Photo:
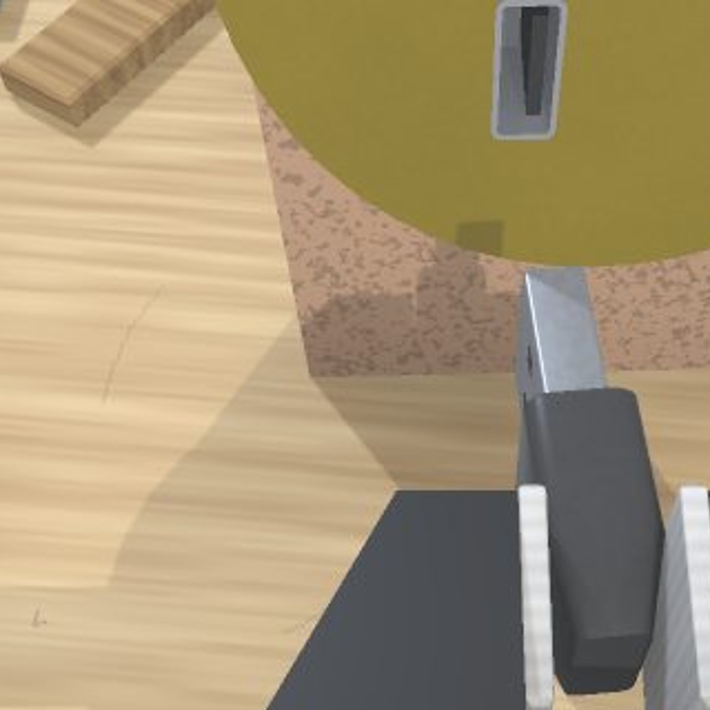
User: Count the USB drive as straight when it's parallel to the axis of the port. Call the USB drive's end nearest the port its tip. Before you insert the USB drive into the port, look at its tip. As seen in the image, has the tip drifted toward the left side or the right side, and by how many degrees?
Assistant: The left side, 4 degrees

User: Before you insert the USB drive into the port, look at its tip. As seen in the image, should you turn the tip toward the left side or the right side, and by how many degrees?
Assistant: The right side, 4 degrees
